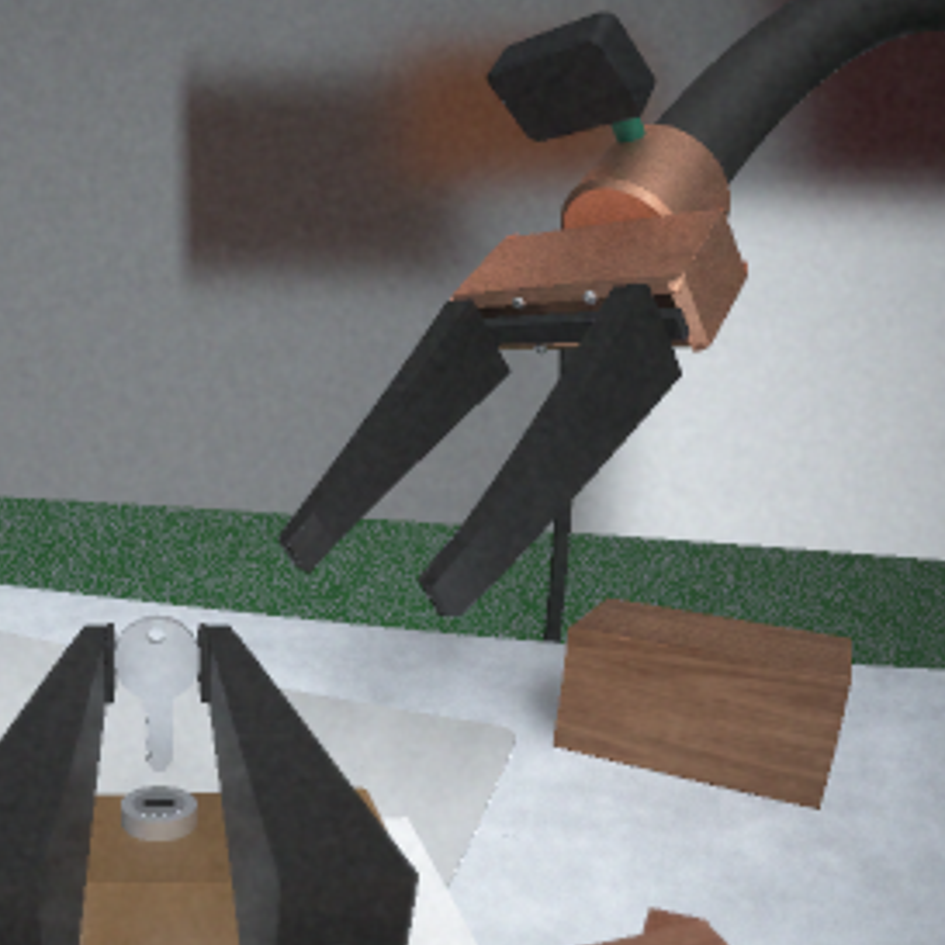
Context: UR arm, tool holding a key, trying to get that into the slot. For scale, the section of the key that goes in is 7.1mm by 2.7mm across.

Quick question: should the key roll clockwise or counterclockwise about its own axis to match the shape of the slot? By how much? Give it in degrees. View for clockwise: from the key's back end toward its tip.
Unclear from this view: probably between 35 degrees clockwise and 20 degrees counterclockwise. A closer look or another angle would help.
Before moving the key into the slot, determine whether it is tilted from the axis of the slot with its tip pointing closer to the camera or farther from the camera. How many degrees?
0 degrees
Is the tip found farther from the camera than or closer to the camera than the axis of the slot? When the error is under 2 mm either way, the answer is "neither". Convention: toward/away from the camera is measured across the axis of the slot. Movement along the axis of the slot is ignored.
neither
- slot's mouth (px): (158, 803)
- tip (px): (158, 769)
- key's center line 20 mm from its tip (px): (157, 694)
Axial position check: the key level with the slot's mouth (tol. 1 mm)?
no
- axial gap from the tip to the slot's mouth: 9.5 mm
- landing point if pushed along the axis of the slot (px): (158, 803)
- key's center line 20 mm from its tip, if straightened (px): (158, 694)
